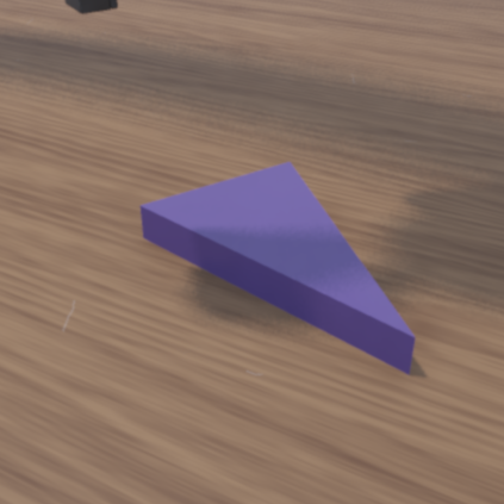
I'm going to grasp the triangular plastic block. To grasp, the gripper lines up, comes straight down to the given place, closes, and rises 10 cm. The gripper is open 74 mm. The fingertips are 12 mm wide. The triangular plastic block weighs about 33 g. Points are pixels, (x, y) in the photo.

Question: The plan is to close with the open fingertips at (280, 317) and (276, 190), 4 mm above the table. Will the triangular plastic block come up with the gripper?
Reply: No.
